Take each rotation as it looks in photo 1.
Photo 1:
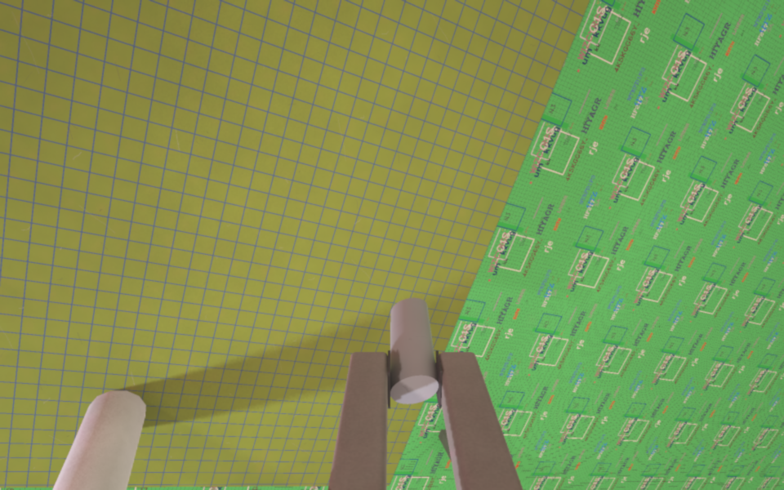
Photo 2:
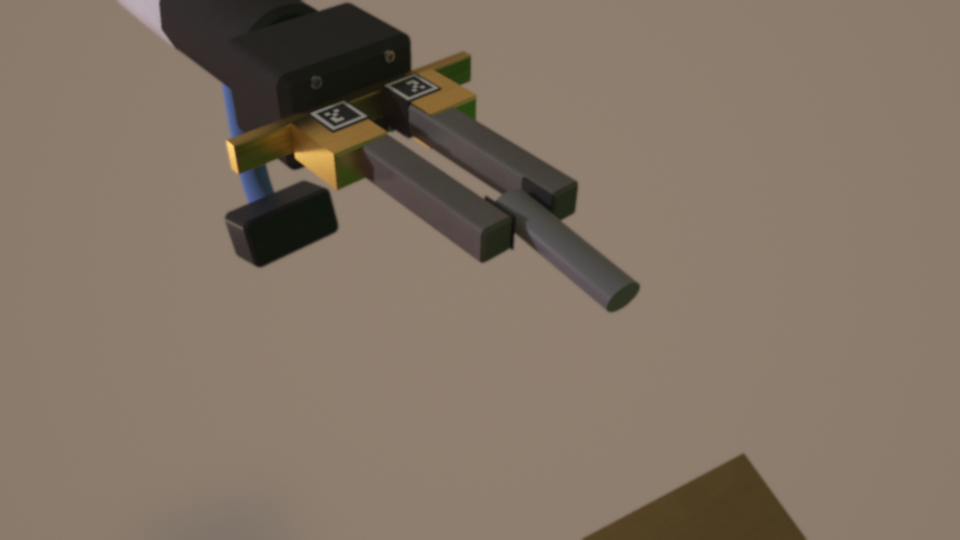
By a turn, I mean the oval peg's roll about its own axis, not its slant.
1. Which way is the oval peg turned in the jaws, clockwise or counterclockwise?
Counterclockwise

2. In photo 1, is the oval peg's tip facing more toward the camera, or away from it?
Away

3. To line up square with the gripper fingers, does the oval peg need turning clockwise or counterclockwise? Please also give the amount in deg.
Clockwise, 20°
